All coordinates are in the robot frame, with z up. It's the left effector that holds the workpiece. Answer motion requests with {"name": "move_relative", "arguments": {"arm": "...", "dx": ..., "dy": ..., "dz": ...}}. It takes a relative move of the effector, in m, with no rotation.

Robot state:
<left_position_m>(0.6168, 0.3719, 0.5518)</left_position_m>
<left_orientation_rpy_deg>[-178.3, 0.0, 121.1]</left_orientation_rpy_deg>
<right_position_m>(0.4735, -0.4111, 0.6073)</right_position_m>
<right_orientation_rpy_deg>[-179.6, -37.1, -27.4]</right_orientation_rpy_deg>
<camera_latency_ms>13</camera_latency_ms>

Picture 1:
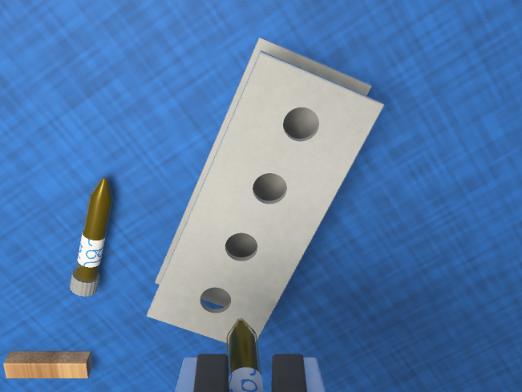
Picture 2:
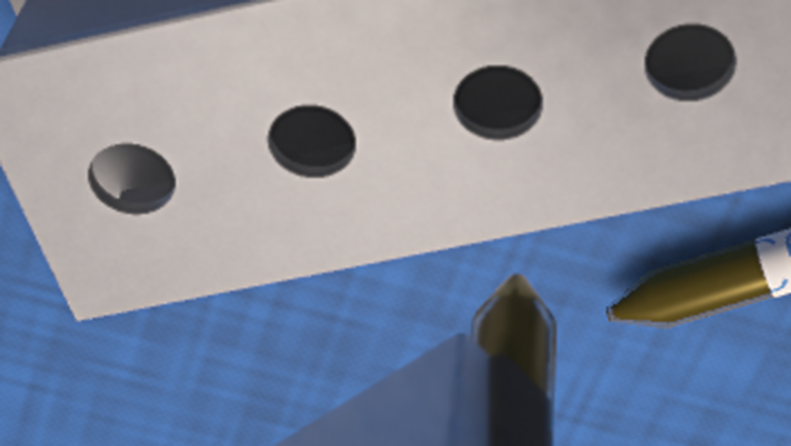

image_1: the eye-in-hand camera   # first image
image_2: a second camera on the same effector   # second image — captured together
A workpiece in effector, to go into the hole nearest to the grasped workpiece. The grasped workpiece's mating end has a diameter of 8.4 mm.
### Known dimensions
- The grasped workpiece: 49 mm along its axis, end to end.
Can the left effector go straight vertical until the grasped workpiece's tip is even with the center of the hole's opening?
{"name": "move_relative", "arguments": {"arm": "left", "dx": 0.0000, "dy": 0.0000, "dz": -0.0358}}
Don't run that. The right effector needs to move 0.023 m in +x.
{"name": "move_relative", "arguments": {"arm": "right", "dx": 0.0230, "dy": 0.0000, "dz": 0.0000}}
